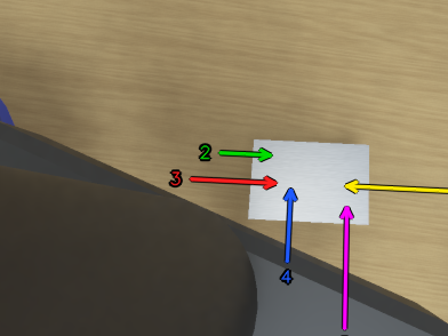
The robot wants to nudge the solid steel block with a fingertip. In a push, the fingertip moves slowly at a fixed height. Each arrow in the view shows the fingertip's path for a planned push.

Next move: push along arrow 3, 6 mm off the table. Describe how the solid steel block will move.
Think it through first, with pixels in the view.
The push goes from (191, 179) to (274, 183).
In the view, it goes mostly right.
The center of mass is at (308, 183).
The push's line passes through the center of mass.
Pushing right, through the center of mass, slides it with almost no turn.
Answer: It slides along with almost no turn.
